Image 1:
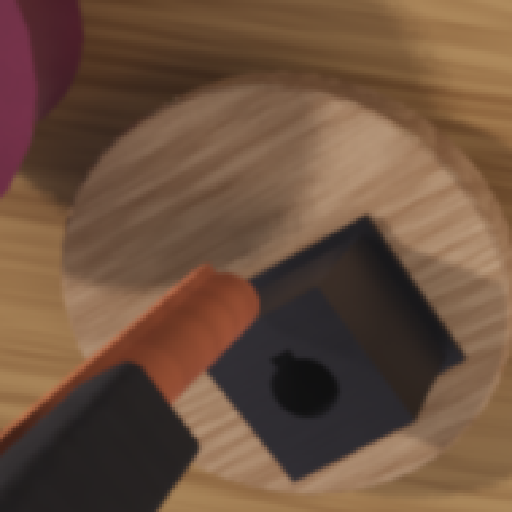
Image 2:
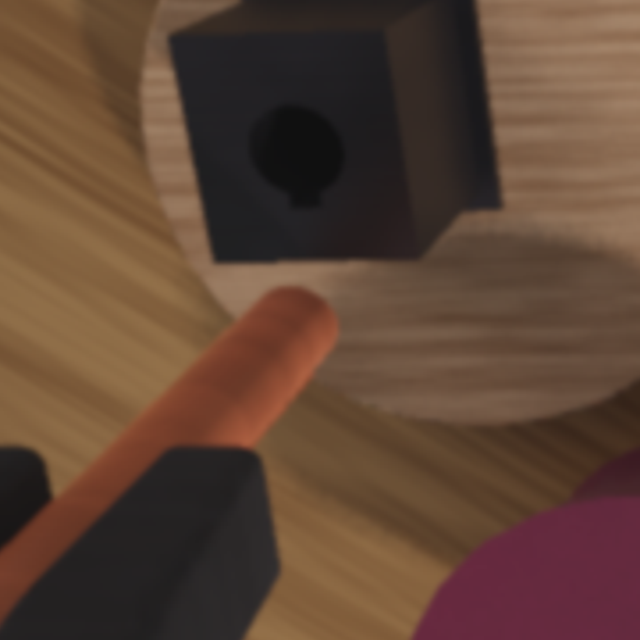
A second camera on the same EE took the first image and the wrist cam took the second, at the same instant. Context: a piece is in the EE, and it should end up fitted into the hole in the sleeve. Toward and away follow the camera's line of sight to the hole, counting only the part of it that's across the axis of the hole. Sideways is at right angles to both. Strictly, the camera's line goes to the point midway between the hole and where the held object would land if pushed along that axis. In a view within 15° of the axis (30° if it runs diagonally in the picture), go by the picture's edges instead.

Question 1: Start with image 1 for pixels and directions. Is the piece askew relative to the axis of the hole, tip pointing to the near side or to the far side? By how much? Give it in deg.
near side, 1.3°
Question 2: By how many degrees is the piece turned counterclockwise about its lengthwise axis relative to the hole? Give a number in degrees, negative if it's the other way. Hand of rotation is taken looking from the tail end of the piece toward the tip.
-1.5
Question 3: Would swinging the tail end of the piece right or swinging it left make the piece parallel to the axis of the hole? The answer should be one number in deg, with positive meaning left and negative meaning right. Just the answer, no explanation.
-1.1
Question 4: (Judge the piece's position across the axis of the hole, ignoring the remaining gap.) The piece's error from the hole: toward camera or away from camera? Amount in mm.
Toward camera, 6.3 mm.
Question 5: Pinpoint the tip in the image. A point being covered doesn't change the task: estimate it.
[226, 300]
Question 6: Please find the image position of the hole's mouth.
[304, 388]
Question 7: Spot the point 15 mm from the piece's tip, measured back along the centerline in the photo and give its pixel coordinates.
[166, 358]
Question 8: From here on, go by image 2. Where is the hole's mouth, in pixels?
[296, 150]
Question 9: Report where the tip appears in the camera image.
[295, 323]
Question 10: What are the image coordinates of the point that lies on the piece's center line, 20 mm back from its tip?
[194, 432]
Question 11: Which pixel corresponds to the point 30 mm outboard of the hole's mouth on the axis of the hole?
[118, 279]
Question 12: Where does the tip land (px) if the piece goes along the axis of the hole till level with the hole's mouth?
[312, 306]
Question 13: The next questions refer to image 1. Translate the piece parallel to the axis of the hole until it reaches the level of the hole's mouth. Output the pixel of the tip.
[239, 288]
